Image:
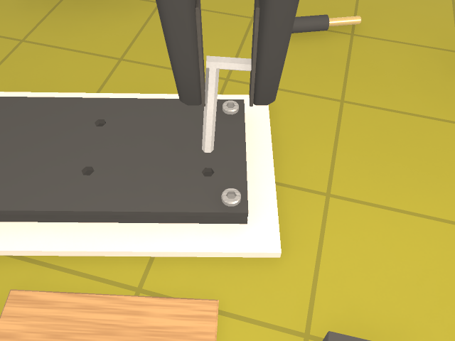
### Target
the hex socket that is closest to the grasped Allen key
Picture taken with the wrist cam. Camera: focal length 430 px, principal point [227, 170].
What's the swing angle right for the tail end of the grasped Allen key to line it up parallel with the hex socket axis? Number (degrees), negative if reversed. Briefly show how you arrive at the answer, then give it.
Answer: Bottom at [207, 150]
30 mm back along its center line: [212, 66]
If it were straight, that would be at [205, 78]
The difference has a component of 7.5 px right
At about 3.54 px/mm, that's 7.5 / 3.54 = 2.1 mm
Its tail end leans asin(2.1 / 30) = 4° that way, so its bottom points left
Answer: -4

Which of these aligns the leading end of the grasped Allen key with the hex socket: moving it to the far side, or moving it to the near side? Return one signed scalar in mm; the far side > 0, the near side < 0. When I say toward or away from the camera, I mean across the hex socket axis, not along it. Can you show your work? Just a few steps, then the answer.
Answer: Bottom at [207, 150], hex socket at [207, 172]
Gap along the axis ≈ 9.1 mm
Pushed straight in, it lands at [208, 167]
Its miss has a component of 4.8 px to the far side
Scale that way ≈ 2.25 px/mm
Offset = 4.8 / 2.25 = 2.1 mm
Answer: -2.1

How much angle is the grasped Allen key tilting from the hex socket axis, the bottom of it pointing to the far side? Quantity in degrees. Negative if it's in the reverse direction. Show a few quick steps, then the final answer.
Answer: If it were straight, the grasped Allen key would be seen about 41° from end-on
It's seen about 53° from end-on
Its tail end leans 53 - 41 = 12° to the far side, so its bottom points to the near side
Answer: -12

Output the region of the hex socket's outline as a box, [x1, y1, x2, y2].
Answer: [201, 167, 213, 176]

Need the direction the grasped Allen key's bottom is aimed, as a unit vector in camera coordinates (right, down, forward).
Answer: [-0.08, 0.77, 0.63]
